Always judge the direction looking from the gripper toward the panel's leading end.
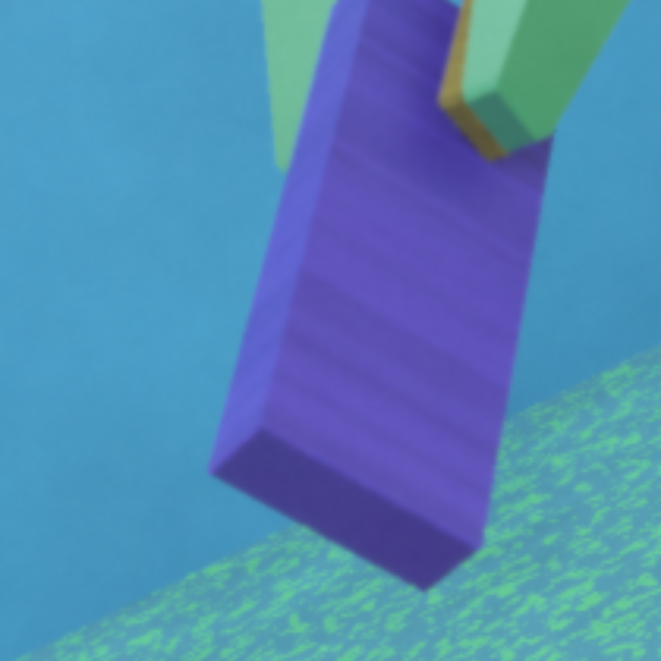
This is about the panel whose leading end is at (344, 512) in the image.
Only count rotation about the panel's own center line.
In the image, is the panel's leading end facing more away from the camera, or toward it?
toward
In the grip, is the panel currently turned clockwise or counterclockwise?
clockwise
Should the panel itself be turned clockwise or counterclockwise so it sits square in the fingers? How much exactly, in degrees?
20° counterclockwise
